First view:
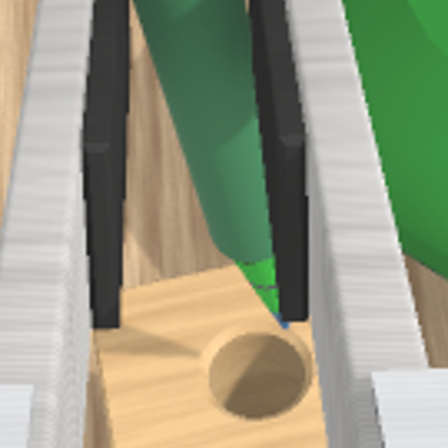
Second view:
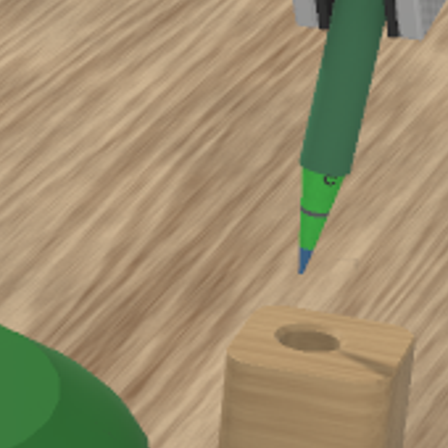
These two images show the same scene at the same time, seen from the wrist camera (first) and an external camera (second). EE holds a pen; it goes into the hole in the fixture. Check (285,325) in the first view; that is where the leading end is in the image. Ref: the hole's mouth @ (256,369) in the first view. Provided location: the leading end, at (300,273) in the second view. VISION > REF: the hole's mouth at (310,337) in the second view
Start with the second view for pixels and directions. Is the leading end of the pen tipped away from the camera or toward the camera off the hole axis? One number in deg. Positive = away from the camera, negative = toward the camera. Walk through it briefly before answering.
If it were straight, the pen would be seen about 68° from end-on
It's seen about 70° from end-on
Its rear end leans 70 - 68 = 2° away from the camera, so its leading end points toward the camera
=> -2
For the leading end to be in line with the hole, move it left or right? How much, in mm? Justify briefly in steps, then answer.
Leading end at (300,273), hole at (310,337)
Gap along the axis ≈ 9.8 mm
Pushed straight in, it lands at (295,328)
Its miss has a component of 16.2 px left
Scale that way ≈ 6.23 px/mm
Offset = 16.2 / 6.23 = 2.6 mm
=> Right, 2.6 mm
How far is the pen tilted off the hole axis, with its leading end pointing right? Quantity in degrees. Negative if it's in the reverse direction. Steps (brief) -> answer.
Leading end at (300,273)
30 mm back along its center line: (340,96)
If it were straight, that would be at (318,95)
The difference has a component of 22.1 px right
At about 6.44 px/mm, that's 22.1 / 6.44 = 3.4 mm
Its rear end leans asin(3.4 / 30) = 7° that way, so its leading end points left
=> -7
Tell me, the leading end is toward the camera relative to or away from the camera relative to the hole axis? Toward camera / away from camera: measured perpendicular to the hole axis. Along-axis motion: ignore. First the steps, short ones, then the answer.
The second view: leading end at (300,273), hole at (310,337)
The first view: leading end at (285,325), hole at (256,369)
Let g be the gap along the axis, d the offset away from the second view's camera, and s the offset to the right in the second view
s ≈ -2.6 mm
In the second view it looks 10.2 mm out along the axis: 0.92 g + 0.39 d = 10.2
In the first view it looks 3.7 mm out along the axis: 0.55 g - 0.79 d - 0.25 s = 3.7
Solving: g = 9.8 mm, d = 3.0 mm
=> Away
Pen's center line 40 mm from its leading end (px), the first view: (210,73)
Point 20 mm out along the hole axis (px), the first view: (239,247)
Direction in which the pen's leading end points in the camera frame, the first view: [0.19, 0.70, 0.69]
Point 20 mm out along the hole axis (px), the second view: (322,221)
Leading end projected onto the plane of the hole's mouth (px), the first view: (291,383)
